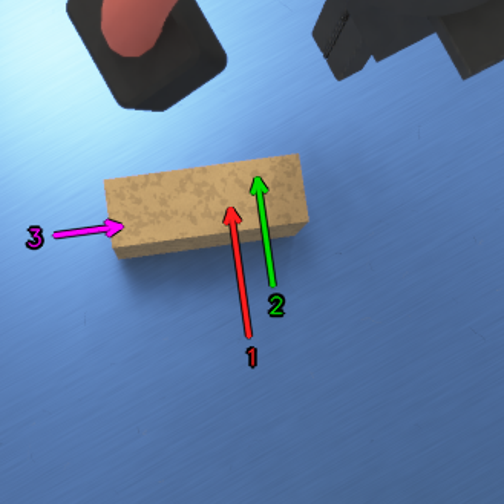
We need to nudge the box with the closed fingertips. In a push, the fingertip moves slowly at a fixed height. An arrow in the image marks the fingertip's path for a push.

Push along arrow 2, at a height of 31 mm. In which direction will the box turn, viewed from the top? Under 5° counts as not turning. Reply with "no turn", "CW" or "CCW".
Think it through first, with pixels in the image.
The push goes from (272, 285) to (257, 179).
In the image, it goes mostly up.
The center of mass is at (203, 209). Projected to the push's height, it's at (204, 205).
The push's line passes right of the center of mass.
Pushing up, right of the center of mass, turns it counterclockwise.
Answer: CCW
